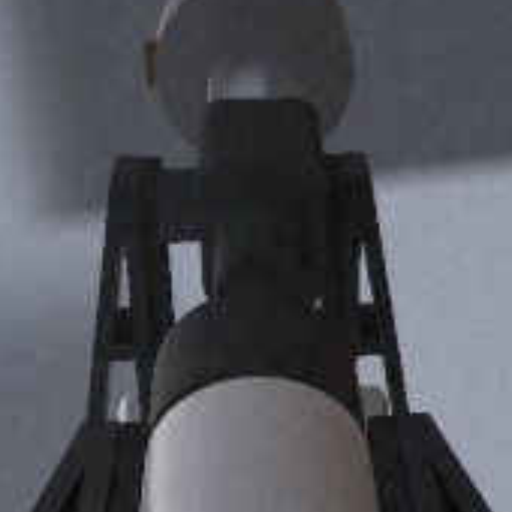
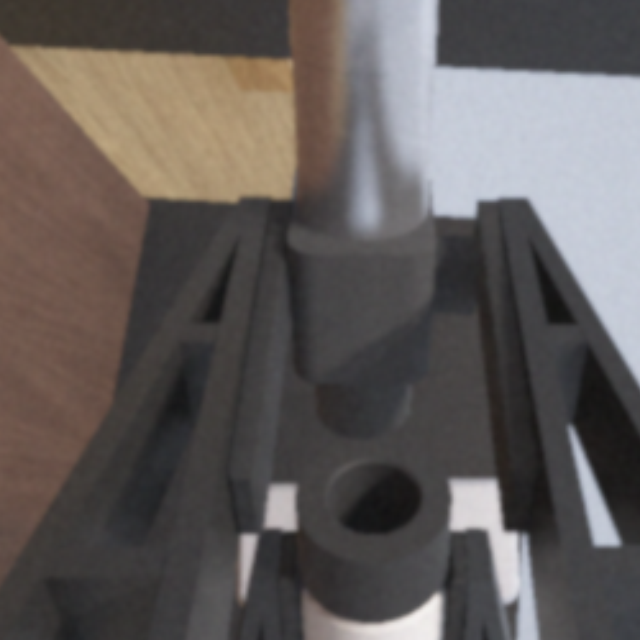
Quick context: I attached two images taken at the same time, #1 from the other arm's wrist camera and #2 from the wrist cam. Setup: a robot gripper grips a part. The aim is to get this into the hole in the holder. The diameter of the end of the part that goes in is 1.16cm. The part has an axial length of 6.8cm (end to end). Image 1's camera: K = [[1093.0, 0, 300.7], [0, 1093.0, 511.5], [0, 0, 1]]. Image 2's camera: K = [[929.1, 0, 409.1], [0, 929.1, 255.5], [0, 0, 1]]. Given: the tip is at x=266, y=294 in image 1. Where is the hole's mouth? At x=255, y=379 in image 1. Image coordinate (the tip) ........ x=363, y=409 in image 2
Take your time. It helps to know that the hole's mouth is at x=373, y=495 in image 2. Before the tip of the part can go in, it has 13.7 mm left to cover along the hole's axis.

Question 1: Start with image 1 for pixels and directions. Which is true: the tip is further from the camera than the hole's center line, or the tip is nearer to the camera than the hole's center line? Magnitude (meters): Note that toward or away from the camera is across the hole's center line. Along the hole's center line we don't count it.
nearer, 0.002 m
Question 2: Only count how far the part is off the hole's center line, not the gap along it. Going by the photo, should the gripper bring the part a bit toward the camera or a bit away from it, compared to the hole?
A bit away from the camera, 2 mm.
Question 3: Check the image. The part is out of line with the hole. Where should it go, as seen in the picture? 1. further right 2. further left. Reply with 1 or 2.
2
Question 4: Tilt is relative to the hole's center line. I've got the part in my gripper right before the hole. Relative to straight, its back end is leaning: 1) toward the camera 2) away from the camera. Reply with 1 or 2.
1
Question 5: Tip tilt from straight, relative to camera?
4° away from the camera.
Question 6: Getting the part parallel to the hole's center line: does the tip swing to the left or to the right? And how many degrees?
0°
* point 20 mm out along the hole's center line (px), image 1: x=253, y=283
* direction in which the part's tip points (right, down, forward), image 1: [0.05, 0.70, -0.71]
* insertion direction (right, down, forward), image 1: [0.05, 0.65, -0.76]
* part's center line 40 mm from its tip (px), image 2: x=363, y=107
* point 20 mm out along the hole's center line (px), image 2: x=374, y=383
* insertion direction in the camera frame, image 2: [-0.02, 0.81, 0.58]
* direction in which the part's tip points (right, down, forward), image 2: [-0.03, 0.85, 0.53]
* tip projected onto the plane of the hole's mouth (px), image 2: x=363, y=483
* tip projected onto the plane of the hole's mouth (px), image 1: x=269, y=362
